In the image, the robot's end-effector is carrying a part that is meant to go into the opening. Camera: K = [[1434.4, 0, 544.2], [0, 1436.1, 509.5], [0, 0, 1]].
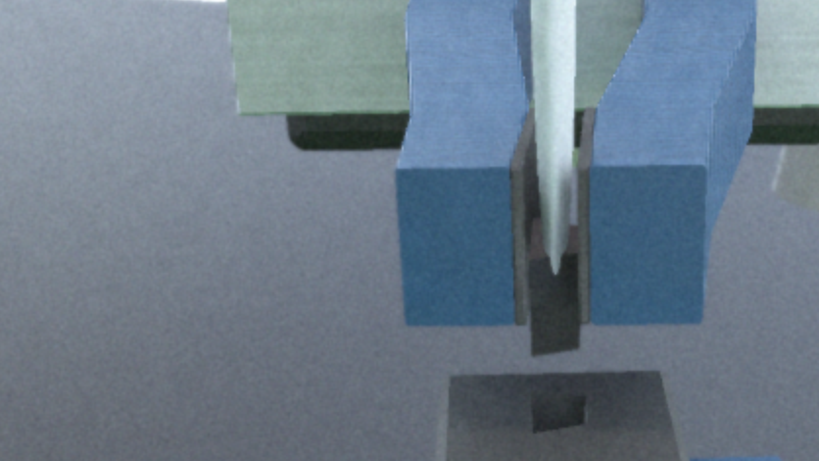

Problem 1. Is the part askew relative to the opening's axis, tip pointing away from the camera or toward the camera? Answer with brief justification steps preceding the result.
If it were straight, the part would be seen about 65° from end-on
It's seen about 58° from end-on
Its back end leans 65 - 58 = 7° toward the camera, so its tip points away from the camera
Answer: away

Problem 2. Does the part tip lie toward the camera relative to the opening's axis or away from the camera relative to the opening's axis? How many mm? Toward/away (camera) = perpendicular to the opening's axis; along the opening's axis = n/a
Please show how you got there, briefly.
Tip at (556, 336), opening at (559, 410)
Gap along the axis ≈ 6.0 mm
Pushed straight in, it lands at (557, 403)
Its miss has a component of 7.6 px away from the camera
Scale that way ≈ 5.69 px/mm
Offset = 7.6 / 5.69 = 1.3 mm
Answer: 1.3 mm away
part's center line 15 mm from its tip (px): (555, 159)
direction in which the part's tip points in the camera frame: [0.01, 0.78, 0.63]
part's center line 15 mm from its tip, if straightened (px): (555, 149)
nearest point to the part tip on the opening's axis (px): (559, 343)
